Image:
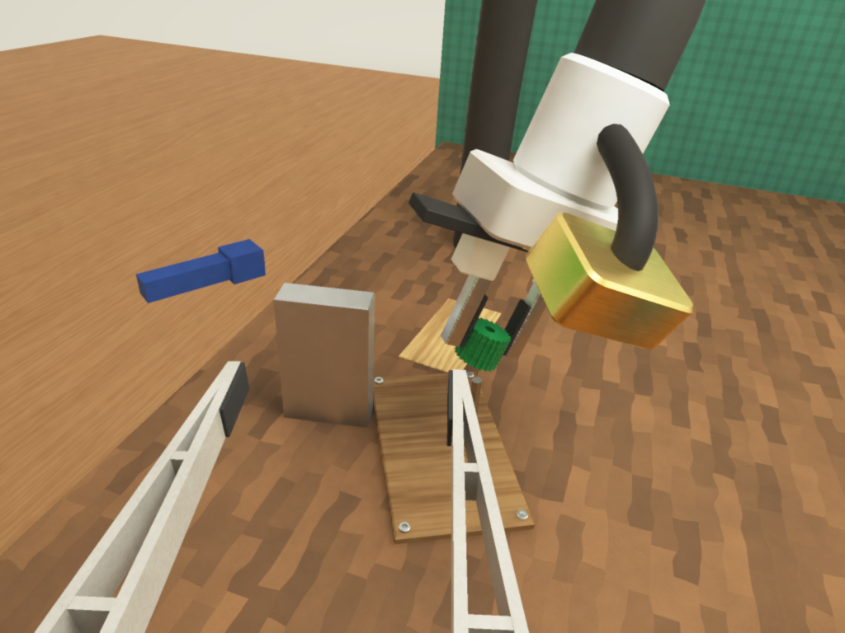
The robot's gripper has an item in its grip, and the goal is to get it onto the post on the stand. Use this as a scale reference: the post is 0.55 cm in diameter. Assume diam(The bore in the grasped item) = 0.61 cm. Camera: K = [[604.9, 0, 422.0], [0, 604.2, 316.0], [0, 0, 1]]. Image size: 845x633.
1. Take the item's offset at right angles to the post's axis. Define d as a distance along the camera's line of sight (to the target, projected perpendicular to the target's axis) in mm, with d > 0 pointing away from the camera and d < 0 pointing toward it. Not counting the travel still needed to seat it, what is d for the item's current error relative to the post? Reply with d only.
-3.3

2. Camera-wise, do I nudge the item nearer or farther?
farther

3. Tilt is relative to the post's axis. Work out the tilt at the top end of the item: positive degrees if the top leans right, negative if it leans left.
+17°

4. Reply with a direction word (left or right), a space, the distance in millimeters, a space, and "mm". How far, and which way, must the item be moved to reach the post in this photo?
right 2.5 mm

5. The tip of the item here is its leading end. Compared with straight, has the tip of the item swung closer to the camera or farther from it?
closer
